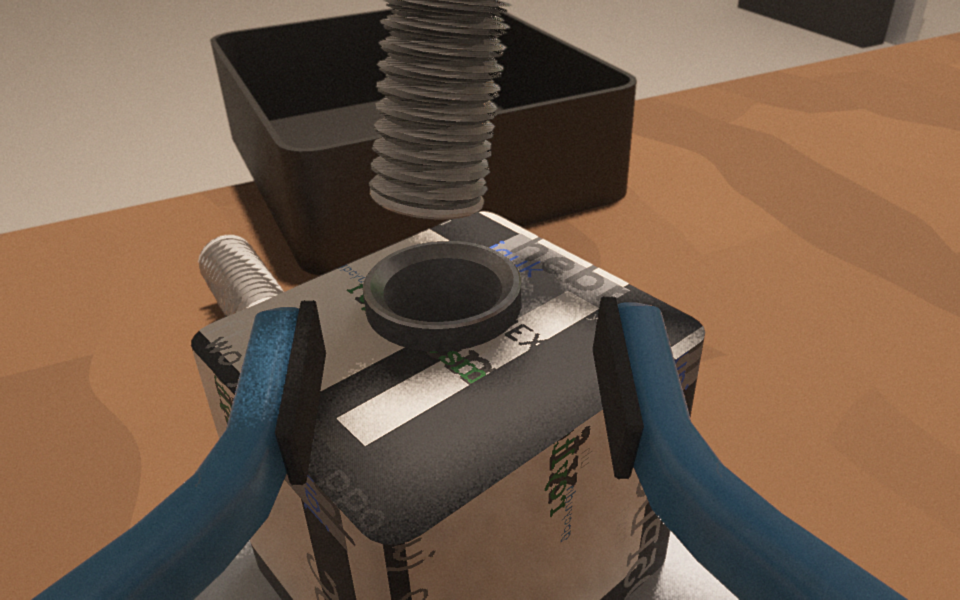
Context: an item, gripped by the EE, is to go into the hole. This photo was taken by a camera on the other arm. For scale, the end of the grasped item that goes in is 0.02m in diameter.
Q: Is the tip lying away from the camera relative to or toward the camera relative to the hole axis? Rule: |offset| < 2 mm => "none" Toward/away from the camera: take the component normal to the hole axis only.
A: away
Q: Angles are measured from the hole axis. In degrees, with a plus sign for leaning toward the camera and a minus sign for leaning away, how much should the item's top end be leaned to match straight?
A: +8°
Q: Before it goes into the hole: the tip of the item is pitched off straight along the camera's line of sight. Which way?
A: Toward the lens
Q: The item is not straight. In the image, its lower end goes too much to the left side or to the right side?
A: left
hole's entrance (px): [442, 279]
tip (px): [426, 200]
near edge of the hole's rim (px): [444, 314]
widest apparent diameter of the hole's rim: 120 px
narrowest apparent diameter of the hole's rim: 65 px
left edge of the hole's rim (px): [382, 283]
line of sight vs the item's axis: 71 deg
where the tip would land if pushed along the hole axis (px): [431, 261]
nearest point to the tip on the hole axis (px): [438, 217]
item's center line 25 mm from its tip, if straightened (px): [416, 52]
